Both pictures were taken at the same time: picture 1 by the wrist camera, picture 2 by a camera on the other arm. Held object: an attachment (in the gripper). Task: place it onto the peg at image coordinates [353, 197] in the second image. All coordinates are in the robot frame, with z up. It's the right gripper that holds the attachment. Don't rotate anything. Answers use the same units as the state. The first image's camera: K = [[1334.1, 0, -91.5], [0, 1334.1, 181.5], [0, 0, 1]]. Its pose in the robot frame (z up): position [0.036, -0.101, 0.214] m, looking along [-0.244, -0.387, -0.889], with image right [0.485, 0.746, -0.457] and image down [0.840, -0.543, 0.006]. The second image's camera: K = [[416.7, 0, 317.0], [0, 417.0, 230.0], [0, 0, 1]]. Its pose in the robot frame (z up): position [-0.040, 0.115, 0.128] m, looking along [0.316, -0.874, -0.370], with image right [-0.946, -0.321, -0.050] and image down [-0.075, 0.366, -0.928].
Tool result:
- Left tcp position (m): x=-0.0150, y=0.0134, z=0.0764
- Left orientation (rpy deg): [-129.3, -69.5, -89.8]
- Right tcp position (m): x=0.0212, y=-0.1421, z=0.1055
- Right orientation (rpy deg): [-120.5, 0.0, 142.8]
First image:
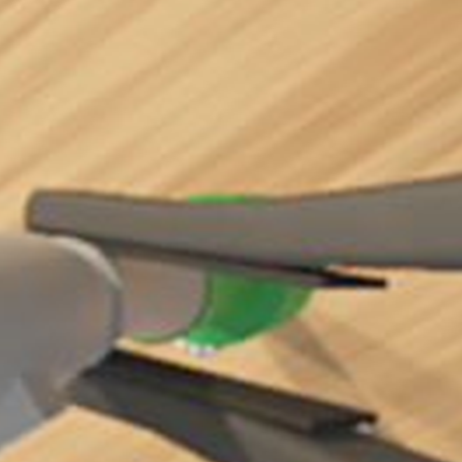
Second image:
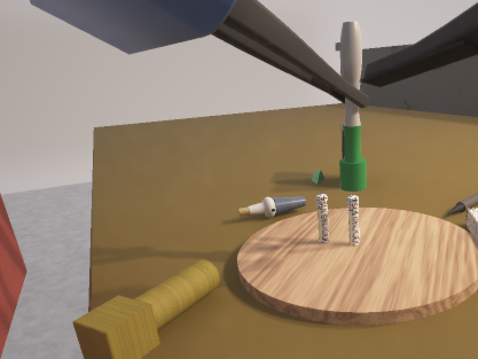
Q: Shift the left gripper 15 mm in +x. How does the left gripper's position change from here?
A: x=0.0150, y=0.0000, z=0.0000

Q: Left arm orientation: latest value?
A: [-129.3, -69.5, -89.8]
